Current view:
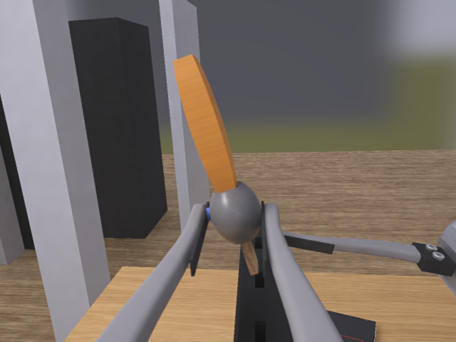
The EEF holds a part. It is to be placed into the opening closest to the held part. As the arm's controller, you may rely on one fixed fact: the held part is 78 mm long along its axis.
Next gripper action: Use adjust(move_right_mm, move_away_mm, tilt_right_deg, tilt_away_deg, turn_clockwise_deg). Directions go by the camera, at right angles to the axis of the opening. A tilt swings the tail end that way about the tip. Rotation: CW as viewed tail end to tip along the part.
adjust(1.8, 3.5, 16, -8, 1)
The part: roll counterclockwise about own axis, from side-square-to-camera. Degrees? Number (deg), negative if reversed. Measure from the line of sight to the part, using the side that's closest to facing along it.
-9
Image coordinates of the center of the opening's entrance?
(259, 279)
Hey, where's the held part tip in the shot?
(254, 268)
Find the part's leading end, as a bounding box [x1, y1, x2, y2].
[250, 262, 258, 275]
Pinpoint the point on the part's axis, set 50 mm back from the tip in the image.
(211, 139)
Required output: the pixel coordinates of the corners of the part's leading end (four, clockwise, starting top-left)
(251, 264), (258, 262), (258, 273), (250, 275)
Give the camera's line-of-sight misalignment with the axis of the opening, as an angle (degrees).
53 deg
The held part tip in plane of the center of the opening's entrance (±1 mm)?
No
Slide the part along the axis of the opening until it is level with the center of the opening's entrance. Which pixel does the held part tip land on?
(255, 285)
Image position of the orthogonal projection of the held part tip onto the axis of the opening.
(259, 263)
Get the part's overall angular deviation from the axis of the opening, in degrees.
18 deg
